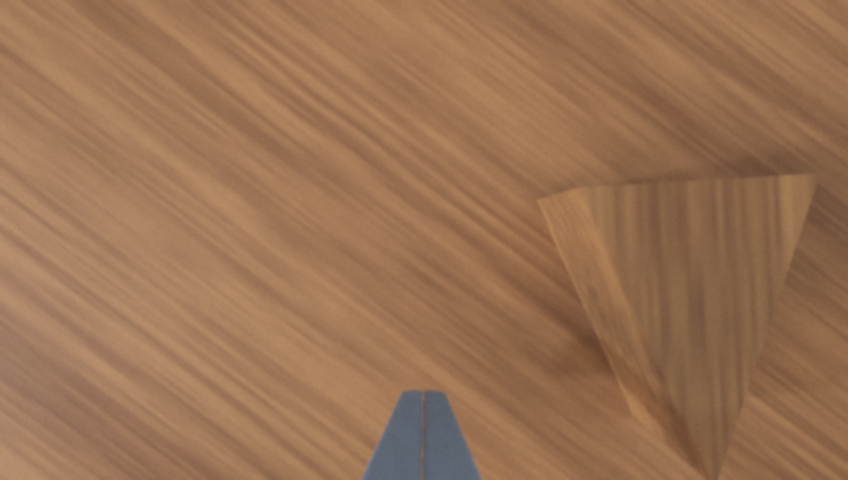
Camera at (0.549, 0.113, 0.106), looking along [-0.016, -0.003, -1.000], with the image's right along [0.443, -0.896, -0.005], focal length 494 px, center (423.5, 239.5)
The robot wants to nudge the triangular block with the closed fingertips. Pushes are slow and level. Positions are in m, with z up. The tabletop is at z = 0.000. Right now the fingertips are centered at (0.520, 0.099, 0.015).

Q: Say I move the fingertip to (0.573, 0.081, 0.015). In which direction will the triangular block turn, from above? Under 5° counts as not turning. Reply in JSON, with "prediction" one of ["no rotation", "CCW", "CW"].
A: {"prediction": "CW"}

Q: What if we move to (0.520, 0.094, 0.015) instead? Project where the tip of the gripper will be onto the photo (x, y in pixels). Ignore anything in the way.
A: (447, 417)

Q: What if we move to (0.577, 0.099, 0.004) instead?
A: (546, 139)
